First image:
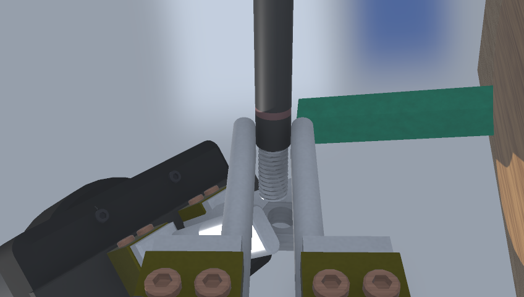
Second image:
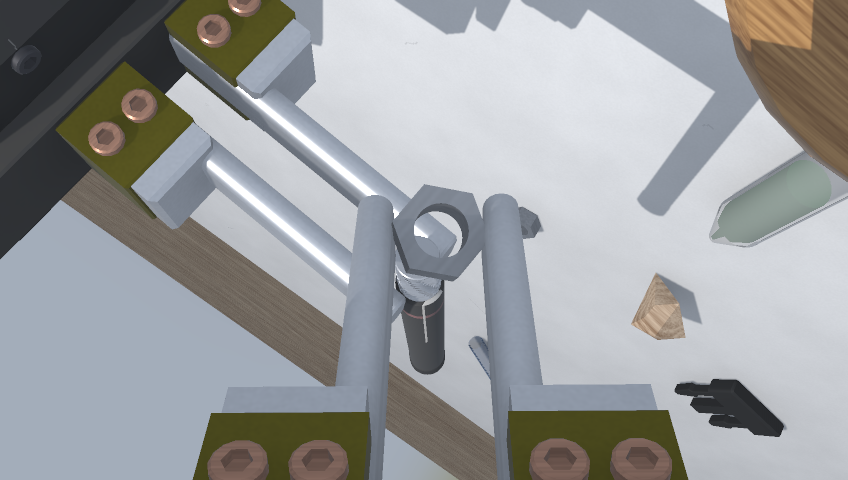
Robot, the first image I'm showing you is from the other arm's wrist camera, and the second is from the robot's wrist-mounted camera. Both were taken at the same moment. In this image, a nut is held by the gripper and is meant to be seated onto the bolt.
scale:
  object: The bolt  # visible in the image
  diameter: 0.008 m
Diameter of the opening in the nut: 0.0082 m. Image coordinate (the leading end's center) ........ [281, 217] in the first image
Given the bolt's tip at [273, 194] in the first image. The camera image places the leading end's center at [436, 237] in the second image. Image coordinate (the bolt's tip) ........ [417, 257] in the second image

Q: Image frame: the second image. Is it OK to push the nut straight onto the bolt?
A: No. Tilt the nut's tail end 6° left and 9° to the far side, pivoting on its leading end. Shift the nut 0.32 cm left. Then slide it straight on.
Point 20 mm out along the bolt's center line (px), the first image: [273, 251]
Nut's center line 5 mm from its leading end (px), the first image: [280, 229]
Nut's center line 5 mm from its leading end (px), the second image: [440, 232]
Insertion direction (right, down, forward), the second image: [0.02, 0.29, 0.96]
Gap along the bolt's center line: 0.92 cm
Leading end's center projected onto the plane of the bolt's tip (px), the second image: [436, 254]
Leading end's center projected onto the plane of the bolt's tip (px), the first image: [282, 189]
